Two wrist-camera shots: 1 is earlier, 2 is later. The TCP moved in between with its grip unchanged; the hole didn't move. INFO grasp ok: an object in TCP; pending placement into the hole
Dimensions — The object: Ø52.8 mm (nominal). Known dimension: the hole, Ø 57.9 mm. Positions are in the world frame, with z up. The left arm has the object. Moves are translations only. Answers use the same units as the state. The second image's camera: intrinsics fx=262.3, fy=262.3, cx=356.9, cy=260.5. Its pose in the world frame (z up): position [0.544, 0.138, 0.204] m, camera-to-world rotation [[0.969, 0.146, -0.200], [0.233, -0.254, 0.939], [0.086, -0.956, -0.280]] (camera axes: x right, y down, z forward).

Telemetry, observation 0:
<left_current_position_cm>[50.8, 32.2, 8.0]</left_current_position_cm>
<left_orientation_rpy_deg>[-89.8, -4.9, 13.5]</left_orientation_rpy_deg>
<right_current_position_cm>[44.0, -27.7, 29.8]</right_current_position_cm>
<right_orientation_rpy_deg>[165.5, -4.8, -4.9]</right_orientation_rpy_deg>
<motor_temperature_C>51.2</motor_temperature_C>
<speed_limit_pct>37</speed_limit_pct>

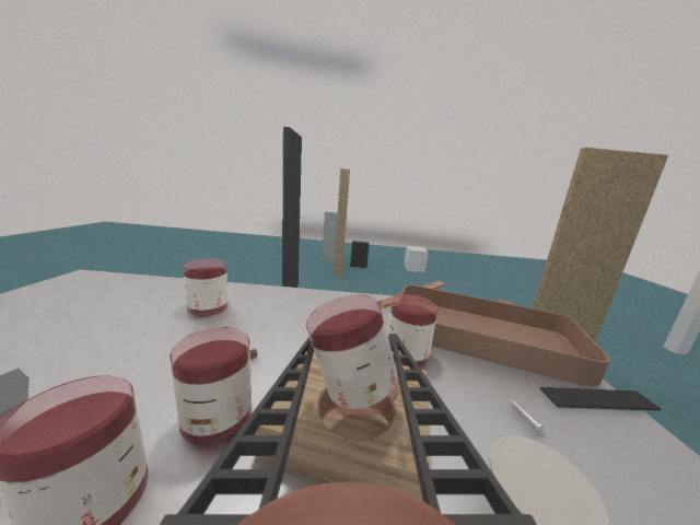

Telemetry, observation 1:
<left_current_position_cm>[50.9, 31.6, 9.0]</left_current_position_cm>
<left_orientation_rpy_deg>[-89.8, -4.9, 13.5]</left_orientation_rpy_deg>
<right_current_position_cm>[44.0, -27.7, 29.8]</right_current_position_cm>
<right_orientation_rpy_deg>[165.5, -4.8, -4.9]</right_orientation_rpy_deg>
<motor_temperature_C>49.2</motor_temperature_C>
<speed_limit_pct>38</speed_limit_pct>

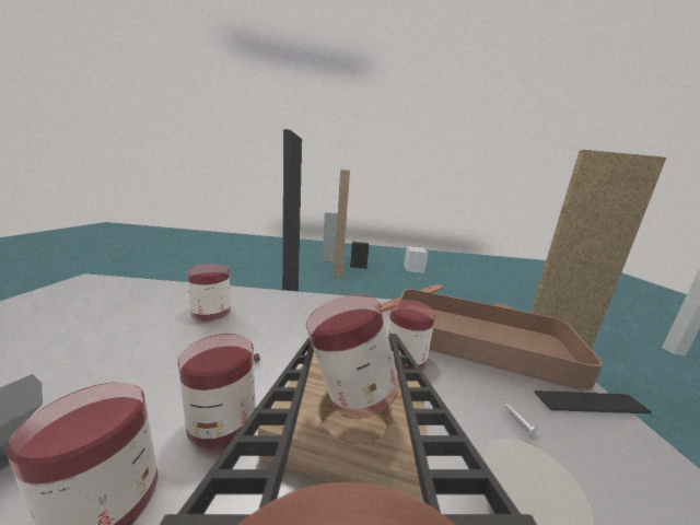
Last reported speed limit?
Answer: 38%

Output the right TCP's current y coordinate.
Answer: -27.7 cm

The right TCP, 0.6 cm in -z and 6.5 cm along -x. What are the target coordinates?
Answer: [37.5, -27.7, 29.2]

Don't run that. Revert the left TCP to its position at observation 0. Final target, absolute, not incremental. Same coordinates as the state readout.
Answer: [50.8, 32.2, 8.0]
